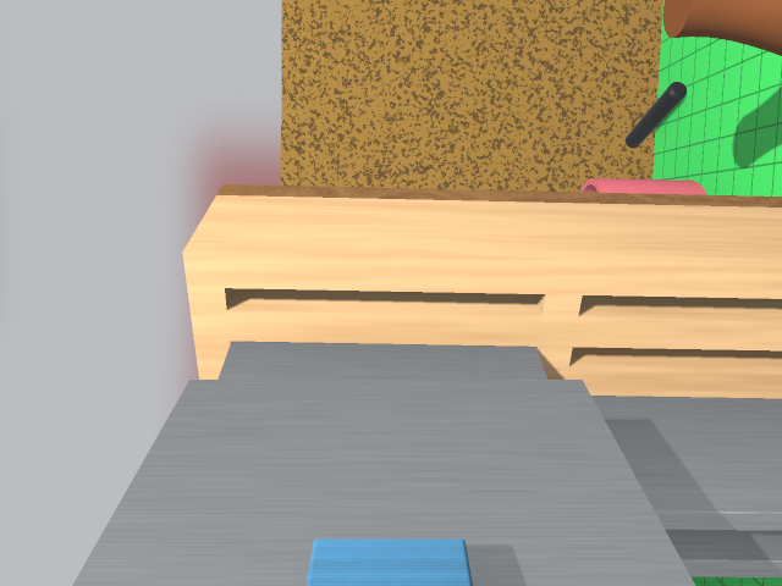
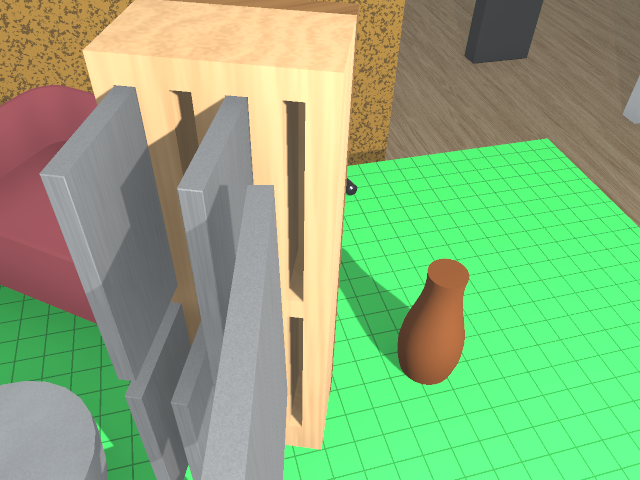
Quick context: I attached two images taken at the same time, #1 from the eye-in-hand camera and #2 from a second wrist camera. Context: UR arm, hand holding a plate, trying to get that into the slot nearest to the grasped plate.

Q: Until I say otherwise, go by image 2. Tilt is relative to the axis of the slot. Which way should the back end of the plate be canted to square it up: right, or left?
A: It should be canted left.

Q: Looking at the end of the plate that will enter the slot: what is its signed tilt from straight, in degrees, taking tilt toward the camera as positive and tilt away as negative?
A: -2.2°
